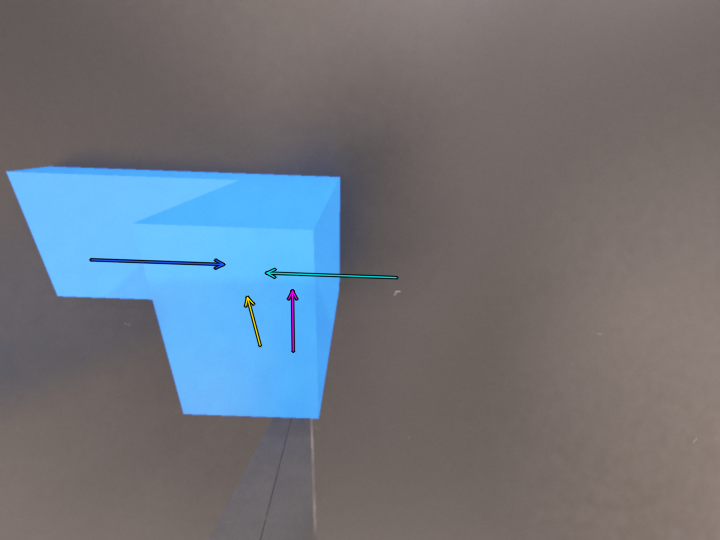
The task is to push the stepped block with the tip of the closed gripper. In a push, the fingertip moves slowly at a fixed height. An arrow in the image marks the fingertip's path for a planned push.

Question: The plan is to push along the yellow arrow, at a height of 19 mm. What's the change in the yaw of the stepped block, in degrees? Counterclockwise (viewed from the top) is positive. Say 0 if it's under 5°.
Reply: 0
